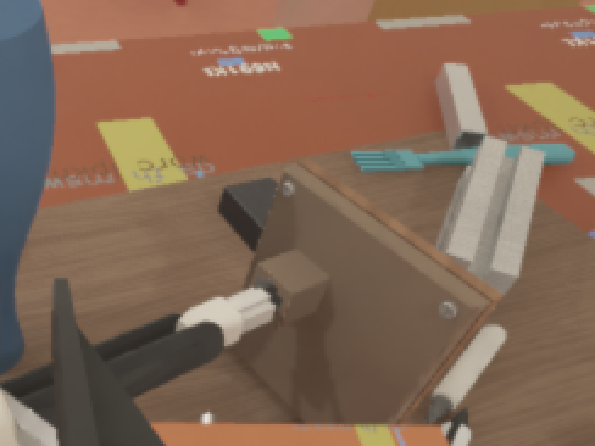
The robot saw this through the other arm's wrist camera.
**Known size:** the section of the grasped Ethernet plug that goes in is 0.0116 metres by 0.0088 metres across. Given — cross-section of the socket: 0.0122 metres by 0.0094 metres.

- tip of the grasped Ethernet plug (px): (262, 303)
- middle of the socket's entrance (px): (267, 296)
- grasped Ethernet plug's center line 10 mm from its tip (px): (240, 313)
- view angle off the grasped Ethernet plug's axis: 54°
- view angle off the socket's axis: 51°
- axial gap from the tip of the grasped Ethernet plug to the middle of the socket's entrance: 3 mm
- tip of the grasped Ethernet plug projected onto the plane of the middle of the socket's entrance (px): (268, 301)
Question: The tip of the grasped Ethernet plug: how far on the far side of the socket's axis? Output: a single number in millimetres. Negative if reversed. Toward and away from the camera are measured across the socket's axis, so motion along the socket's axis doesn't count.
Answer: 1
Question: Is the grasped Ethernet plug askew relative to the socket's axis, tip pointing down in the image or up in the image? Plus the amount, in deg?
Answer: 1° up
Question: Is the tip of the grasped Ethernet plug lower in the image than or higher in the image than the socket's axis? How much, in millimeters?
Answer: 2 mm lower
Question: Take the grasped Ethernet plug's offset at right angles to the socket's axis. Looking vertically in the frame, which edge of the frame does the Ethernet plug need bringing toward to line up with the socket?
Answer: The top edge
